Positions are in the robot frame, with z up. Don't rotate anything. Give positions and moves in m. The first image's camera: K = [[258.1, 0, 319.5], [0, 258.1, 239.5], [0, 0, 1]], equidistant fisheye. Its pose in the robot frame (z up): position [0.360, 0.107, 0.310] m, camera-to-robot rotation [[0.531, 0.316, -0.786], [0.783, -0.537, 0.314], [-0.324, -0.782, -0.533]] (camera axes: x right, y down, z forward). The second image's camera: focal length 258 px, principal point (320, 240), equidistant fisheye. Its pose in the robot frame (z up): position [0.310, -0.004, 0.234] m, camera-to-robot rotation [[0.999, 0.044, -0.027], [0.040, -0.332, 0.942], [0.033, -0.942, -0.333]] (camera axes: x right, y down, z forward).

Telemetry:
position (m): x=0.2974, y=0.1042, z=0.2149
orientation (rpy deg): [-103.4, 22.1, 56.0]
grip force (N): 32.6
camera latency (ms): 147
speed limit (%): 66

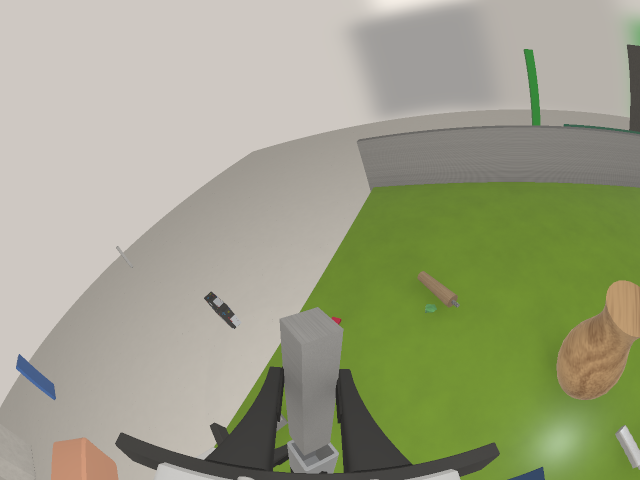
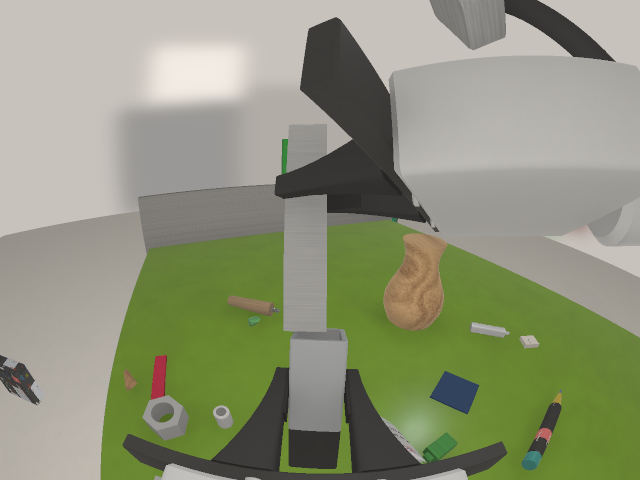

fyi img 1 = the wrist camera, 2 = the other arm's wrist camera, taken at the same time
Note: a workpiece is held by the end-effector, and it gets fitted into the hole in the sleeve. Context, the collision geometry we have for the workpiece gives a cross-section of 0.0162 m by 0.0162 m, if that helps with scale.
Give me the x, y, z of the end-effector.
x=0.2974, y=0.1042, z=0.2149
